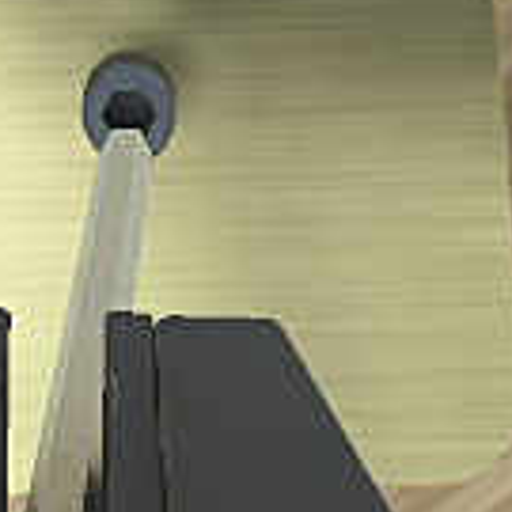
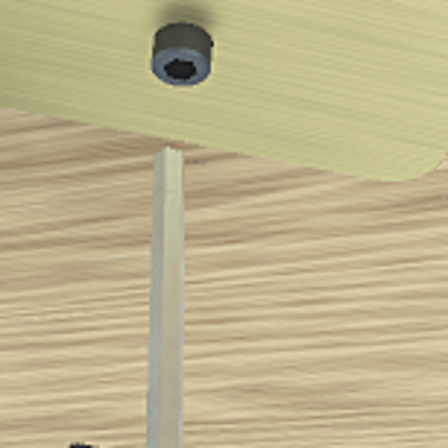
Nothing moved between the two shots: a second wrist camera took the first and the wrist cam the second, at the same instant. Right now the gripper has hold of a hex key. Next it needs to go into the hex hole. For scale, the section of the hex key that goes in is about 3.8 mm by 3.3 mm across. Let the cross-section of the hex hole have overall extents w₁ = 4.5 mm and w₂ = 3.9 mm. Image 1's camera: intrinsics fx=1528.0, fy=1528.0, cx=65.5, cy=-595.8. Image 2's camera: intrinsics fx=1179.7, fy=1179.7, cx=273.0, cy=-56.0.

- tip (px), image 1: [126, 151]
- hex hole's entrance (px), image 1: [128, 115]
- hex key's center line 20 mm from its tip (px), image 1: [103, 289]
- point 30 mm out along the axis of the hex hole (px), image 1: [120, 265]
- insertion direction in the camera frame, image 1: [0.06, 0.16, 0.99]
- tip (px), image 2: [169, 156]
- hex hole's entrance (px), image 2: [180, 69]
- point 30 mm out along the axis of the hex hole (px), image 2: [158, 287]
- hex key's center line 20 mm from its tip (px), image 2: [166, 306]
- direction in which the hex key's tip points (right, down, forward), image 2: [-0.05, -0.66, 0.75]
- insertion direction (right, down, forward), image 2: [0.02, -0.70, 0.71]
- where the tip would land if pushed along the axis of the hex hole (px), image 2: [177, 75]
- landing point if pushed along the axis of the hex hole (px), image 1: [129, 101]
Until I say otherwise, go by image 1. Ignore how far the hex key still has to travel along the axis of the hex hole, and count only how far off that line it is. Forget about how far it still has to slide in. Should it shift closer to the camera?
No
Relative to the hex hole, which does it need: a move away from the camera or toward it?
away
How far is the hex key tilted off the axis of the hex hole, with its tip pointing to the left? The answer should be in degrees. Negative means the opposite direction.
-3
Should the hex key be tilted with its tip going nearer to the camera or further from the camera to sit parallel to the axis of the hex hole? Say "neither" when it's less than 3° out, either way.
further
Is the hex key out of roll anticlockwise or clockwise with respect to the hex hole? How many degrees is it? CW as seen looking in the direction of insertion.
4° clockwise
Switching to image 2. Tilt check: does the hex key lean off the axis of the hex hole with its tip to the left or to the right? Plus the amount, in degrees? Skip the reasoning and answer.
4° left
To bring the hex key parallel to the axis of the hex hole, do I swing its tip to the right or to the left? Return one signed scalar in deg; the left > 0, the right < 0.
-4
